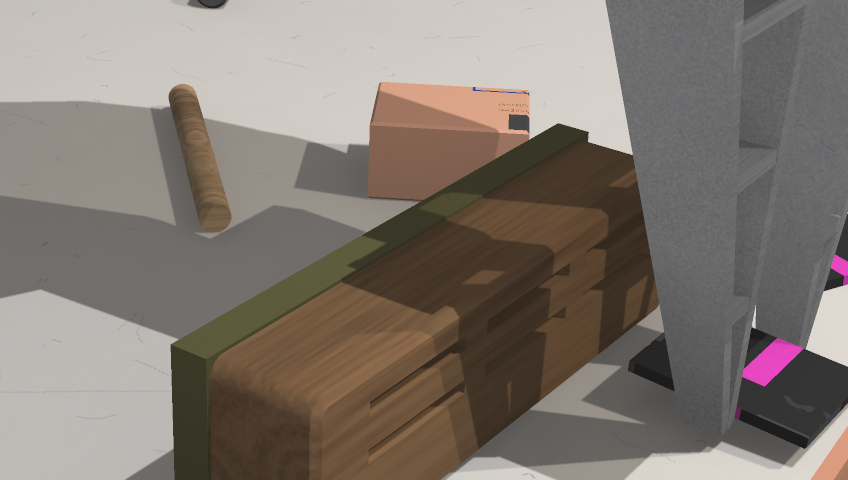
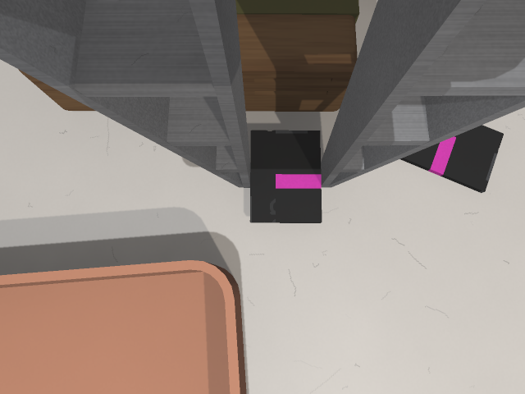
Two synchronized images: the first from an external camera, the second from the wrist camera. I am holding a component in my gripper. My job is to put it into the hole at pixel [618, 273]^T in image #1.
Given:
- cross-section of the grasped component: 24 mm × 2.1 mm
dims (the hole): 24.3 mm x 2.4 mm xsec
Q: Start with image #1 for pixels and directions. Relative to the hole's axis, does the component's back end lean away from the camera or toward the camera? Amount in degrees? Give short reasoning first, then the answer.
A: Leading end at (662, 336)
30 mm back along its center line: (826, 406)
If it were straight, that would be at (828, 394)
The difference has a component of 1.9 px away from the camera
At about 1.75 px/mm, that's 1.9 / 1.75 = 1.1 mm
Its back end leans asin(1.1 / 30) = 2° that way, so its leading end points toward the camera
Final answer: 2 deg away
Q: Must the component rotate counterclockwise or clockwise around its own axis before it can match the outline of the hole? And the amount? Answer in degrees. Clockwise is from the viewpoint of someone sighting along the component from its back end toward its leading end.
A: 1 deg clockwise
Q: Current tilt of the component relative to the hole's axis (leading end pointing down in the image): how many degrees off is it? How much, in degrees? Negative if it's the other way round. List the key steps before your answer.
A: Leading end at (662, 336)
30 mm back along its center line: (826, 406)
If it were straight, that would be at (828, 394)
The difference has a component of 12.1 px down in the image
At about 6.22 px/mm, that's 12.1 / 6.22 = 1.9 mm
Its back end leans asin(1.9 / 30) = 4° that way, so its leading end points up in the image
Final answer: -4
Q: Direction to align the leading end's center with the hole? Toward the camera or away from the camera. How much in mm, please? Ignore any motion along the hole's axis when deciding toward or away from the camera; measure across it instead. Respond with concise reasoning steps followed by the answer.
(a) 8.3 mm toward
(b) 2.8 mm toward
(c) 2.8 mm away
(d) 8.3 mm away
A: Image #1: leading end at (662, 336), hole at (618, 273)
Image #2: leading end at (285, 131), hole at (291, 92)
Let g be the gap along the axis, d the offset away from image #1's camera, and s the offset downward in image #1
s ≈ 7.7 mm
In image #1 it looks 10.4 mm out along the axis: 0.92 g + 0.4 d - 0.01 s = 10.4
In image #2 it looks -2.2 mm across the axis (right is positive): 0.81 d - 0.58 s = -2.2
Solving: g = 10.2 mm, d = 2.8 mm
Final answer: b
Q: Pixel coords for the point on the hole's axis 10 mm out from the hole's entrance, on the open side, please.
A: (670, 291)
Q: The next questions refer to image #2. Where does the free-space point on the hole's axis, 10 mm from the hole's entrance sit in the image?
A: (291, 120)
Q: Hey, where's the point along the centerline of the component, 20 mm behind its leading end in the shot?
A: (285, 187)
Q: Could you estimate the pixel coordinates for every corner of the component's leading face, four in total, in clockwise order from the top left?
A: (250, 130), (320, 130), (319, 132), (250, 132)
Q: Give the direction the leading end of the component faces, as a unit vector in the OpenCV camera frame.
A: [0.00, -0.99, 0.14]
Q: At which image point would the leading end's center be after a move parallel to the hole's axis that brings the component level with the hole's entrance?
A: (284, 104)
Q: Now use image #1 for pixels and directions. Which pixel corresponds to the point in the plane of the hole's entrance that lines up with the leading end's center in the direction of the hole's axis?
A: (609, 318)
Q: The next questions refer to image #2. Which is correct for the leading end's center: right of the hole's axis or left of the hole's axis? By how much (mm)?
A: 2.2 mm left
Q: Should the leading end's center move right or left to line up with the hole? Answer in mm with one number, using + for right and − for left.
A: 2.2
